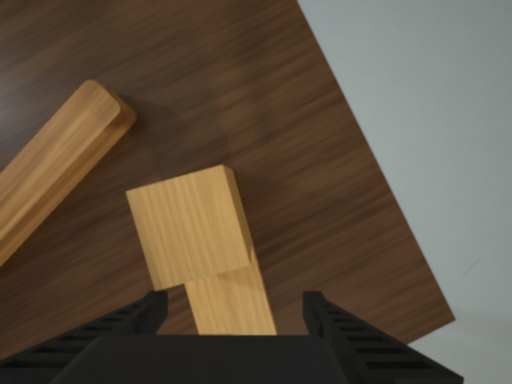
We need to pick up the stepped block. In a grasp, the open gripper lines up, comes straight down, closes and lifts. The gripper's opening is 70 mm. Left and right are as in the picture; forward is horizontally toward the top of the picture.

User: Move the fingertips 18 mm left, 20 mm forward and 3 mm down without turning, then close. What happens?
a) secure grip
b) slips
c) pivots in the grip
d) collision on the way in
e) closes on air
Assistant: a
